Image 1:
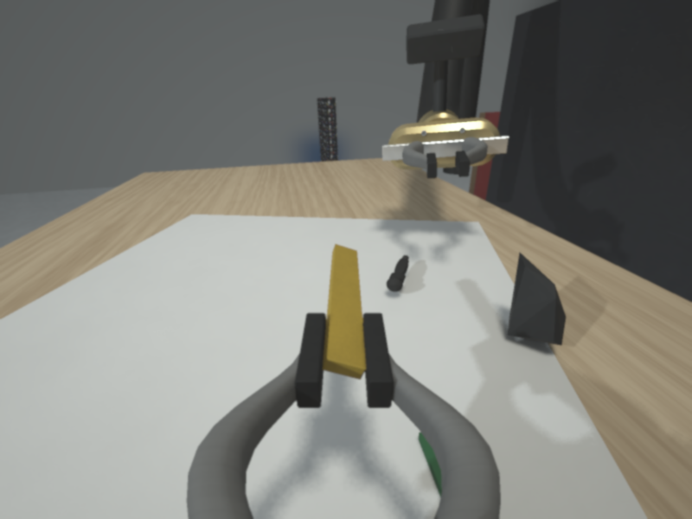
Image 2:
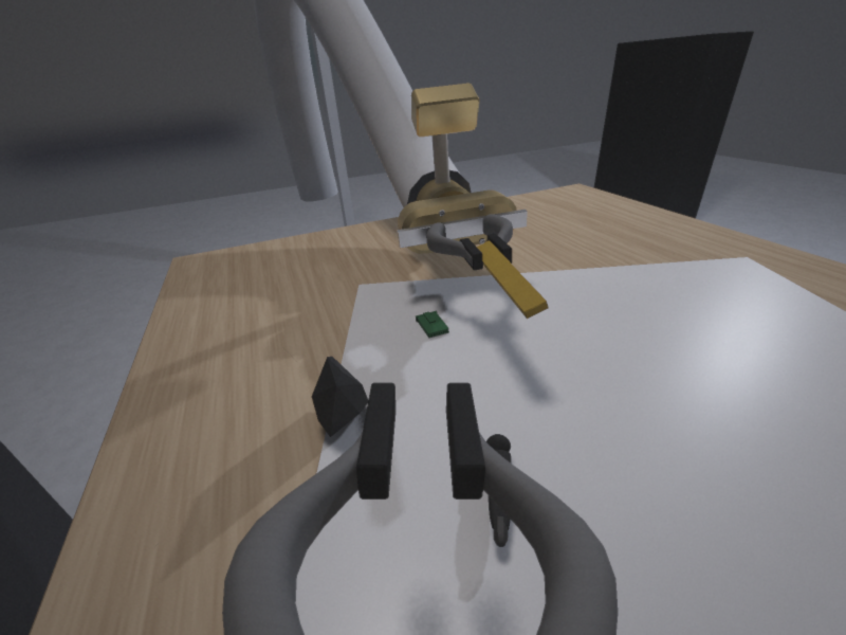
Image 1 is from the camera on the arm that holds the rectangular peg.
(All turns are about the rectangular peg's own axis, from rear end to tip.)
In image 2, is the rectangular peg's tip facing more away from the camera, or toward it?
Toward

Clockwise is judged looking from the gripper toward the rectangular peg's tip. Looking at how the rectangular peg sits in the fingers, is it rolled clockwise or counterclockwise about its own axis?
Clockwise

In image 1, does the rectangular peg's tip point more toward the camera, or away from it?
Away

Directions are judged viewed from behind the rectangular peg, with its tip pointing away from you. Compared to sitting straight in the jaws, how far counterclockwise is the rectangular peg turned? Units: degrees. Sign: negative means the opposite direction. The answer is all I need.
-19
